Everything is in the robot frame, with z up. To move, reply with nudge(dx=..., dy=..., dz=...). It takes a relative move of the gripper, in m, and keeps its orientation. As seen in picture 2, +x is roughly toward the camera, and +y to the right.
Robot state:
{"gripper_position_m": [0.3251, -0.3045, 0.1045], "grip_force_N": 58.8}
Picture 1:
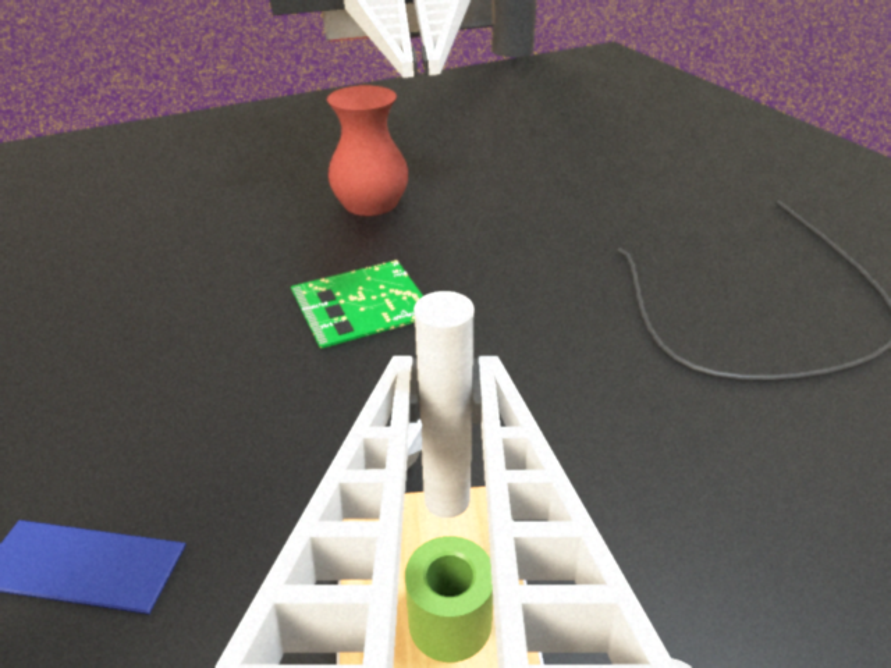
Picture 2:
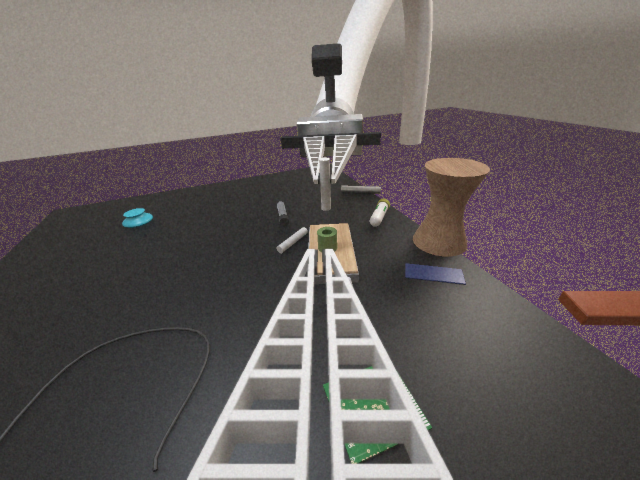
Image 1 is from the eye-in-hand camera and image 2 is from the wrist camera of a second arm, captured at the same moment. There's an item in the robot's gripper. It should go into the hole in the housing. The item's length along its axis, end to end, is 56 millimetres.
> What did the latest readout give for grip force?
58.8 N
